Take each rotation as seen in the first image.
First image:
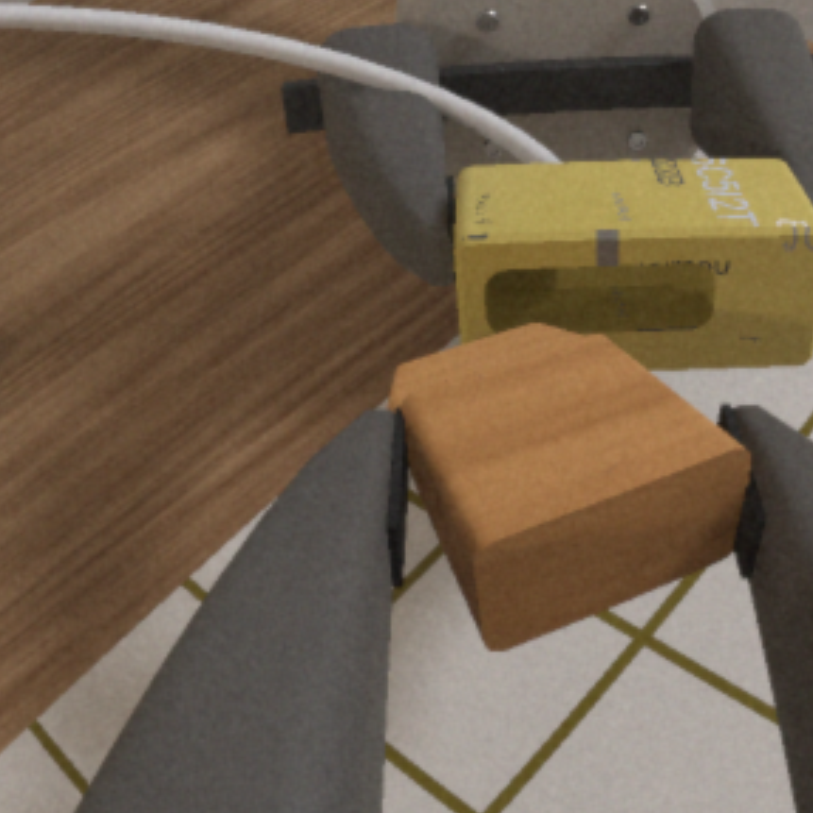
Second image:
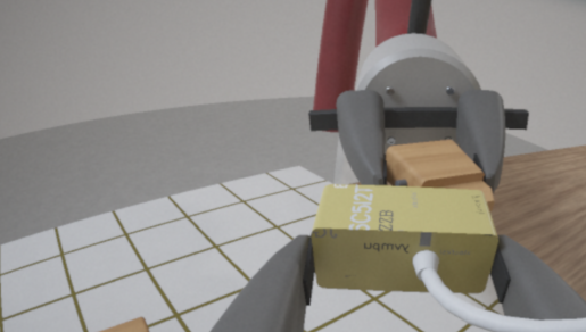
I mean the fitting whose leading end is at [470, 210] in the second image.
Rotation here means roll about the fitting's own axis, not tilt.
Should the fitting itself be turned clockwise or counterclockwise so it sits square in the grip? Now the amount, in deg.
clockwise, 5°
